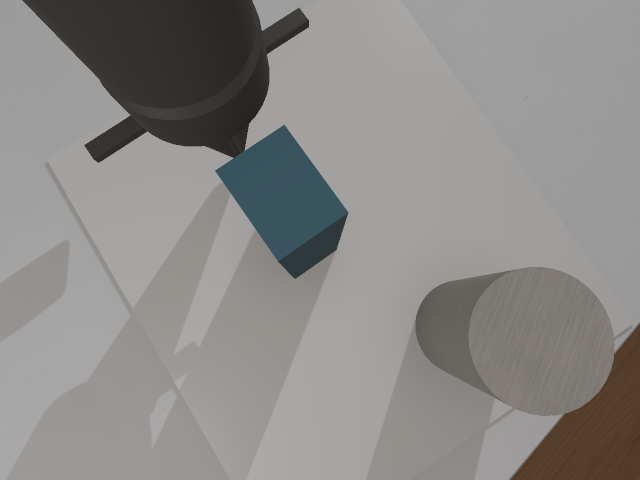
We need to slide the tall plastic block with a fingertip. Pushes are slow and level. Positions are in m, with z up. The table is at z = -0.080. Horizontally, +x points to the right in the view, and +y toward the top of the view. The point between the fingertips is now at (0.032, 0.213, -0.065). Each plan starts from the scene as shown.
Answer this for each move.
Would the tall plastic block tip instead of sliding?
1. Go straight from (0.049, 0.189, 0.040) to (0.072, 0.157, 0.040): Yes
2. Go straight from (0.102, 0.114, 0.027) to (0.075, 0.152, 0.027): Yes
